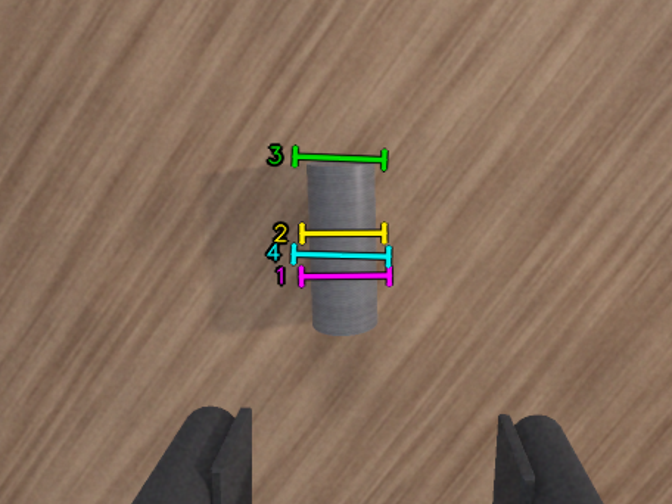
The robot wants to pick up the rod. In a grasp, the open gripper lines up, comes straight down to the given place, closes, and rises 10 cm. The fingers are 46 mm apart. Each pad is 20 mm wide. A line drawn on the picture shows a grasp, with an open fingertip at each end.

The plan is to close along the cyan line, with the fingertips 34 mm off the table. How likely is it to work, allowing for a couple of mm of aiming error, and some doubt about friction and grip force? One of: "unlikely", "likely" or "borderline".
unlikely
